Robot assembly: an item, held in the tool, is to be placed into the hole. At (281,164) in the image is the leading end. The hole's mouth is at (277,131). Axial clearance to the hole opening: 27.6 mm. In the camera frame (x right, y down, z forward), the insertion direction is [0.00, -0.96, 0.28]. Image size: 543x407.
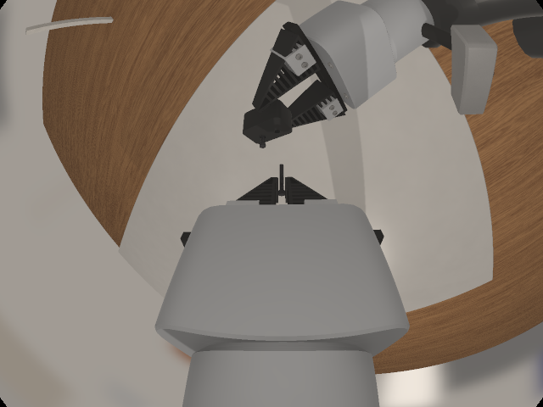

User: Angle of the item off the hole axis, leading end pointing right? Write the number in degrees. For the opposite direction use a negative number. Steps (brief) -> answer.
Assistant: Leading end at (281,164)
20 mm back along its center line: (281,190)
If it were straight, that would be at (282,190)
The difference has a component of 0.4 px left
At about 1.45 px/mm, that's 0.4 / 1.45 = 0.3 mm
Its back end leans asin(0.3 / 20) = 1° that way, so its leading end points right
=> 1
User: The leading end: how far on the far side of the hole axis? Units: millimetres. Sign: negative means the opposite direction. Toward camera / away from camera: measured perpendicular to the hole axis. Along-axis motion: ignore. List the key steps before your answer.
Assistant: Leading end at (281,164), hole at (277,131)
Gap along the axis ≈ 27.6 mm
Pushed straight in, it lands at (280,133)
Its miss has a component of 2.1 px farther from the camera
Scale that way ≈ 0.73 px/mm
Offset = 2.1 / 0.73 = 2.9 mm
=> 2.9
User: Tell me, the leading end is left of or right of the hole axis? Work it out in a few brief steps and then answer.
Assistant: Leading end at (281,164), hole at (277,131)
Gap along the axis ≈ 27.6 mm
Pushed straight in, it lands at (280,133)
Its miss has a component of 3.4 px right
Scale that way ≈ 1.28 px/mm
Offset = 3.4 / 1.28 = 2.7 mm
=> right
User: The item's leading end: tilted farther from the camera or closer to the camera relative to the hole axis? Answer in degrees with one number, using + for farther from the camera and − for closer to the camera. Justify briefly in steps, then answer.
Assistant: If it were straight, the item would be seen about 63° from end-on
It's seen about 60° from end-on
Its back end leans 63 - 60 = 3° closer to the camera, so its leading end points farther from the camera
=> 3
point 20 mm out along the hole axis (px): (277,153)
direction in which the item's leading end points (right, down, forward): [0.02, -0.94, 0.33]
